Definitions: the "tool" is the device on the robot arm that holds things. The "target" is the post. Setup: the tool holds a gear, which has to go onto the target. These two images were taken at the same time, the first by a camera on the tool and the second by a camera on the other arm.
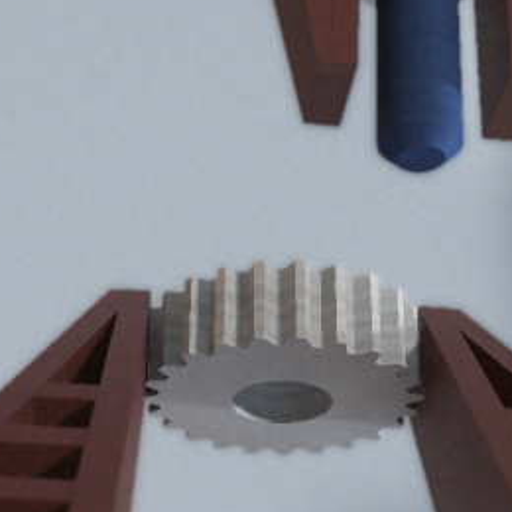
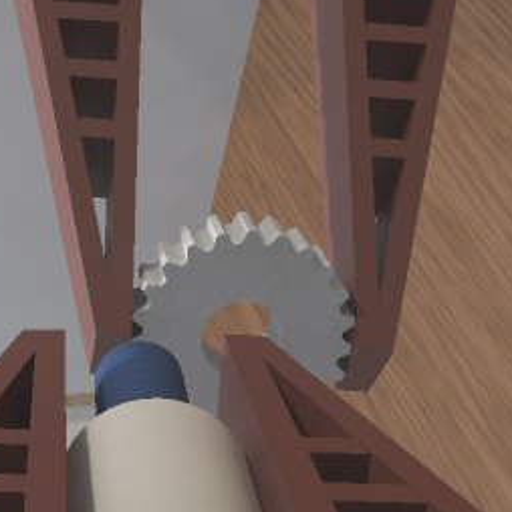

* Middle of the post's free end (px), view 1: (420, 160)
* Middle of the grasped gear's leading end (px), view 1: (281, 330)
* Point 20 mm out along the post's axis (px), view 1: (423, 330)
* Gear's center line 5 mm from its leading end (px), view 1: (282, 374)
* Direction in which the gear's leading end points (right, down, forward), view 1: [0.03, -0.90, 0.43]
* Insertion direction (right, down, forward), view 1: [0.06, -0.92, 0.40]
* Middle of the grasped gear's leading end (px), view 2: (242, 340)
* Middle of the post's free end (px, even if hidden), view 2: (137, 375)
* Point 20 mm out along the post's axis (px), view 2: (129, 314)
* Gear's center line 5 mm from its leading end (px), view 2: (236, 324)
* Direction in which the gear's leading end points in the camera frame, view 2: [0.02, 0.40, -0.92]
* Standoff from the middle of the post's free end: 20 mm
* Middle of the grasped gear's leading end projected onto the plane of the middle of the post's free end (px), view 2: (265, 403)
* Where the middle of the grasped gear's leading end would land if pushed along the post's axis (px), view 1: (286, 163)
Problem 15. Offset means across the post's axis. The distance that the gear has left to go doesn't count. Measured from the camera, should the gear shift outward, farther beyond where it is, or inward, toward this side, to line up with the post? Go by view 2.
Inward
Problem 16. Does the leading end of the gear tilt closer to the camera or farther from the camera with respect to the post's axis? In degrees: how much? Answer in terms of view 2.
Farther, 2 deg
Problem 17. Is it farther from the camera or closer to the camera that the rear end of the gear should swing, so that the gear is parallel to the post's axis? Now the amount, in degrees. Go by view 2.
Farther, 2 deg
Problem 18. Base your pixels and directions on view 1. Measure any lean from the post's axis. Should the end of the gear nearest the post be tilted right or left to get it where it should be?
right
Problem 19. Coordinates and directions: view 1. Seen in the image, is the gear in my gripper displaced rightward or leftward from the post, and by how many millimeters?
Leftward, 14 mm
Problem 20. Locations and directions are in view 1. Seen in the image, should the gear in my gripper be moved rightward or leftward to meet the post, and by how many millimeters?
Rightward, 14 mm
